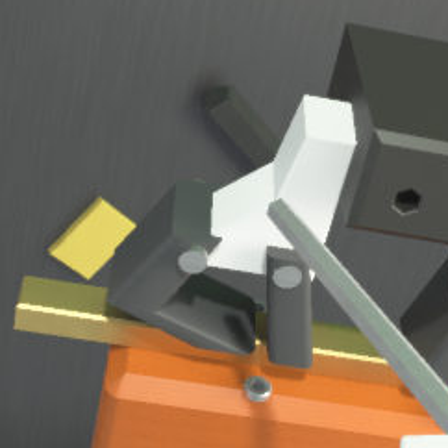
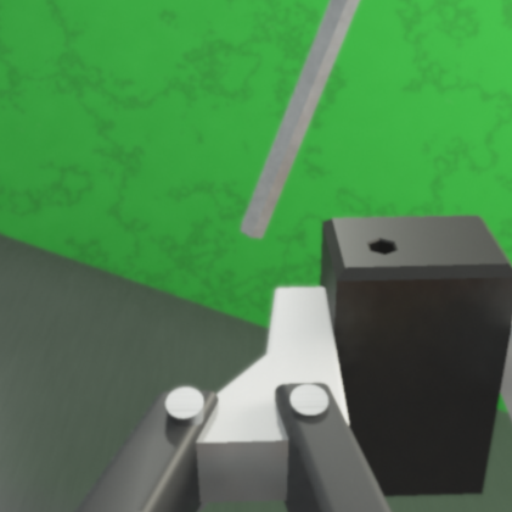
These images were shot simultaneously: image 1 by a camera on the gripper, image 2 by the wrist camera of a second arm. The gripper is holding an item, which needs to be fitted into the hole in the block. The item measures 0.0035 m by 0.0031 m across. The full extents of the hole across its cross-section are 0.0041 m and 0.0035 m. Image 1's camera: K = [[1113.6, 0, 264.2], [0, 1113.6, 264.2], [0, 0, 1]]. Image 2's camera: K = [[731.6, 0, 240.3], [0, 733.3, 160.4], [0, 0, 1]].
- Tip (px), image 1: (277, 208)
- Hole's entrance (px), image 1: (407, 202)
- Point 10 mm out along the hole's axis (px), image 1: (417, 238)
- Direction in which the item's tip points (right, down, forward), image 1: [-0.39, -0.51, 0.77]
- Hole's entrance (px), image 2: (382, 246)
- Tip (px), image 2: (251, 232)
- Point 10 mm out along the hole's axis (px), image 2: (387, 183)
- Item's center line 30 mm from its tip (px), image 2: (334, 24)
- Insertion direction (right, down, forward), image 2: [0.01, 0.91, 0.42]
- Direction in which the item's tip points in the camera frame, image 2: [-0.34, 0.88, 0.34]
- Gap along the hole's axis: 4.1 mm
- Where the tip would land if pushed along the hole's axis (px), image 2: (251, 258)
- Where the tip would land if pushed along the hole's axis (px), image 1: (275, 194)
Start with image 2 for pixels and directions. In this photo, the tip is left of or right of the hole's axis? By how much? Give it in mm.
Left, 18.2 mm
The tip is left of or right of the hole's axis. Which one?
Left
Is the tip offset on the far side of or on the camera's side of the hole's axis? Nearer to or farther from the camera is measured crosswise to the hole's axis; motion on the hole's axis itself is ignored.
Camera's side
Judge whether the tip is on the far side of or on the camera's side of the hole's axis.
Camera's side
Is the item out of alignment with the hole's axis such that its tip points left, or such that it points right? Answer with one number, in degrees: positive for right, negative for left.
-20
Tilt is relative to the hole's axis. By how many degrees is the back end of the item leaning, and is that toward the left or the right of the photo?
20°, toward the right.
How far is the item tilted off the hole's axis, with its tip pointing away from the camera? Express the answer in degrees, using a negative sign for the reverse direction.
-7
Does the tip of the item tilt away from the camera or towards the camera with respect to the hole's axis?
Towards
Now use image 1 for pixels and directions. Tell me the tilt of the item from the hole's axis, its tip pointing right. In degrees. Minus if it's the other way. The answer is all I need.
-20
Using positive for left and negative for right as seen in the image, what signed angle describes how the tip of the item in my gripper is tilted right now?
20°
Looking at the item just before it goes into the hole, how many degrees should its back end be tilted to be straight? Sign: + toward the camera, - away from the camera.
+5°
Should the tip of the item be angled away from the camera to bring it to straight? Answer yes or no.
yes
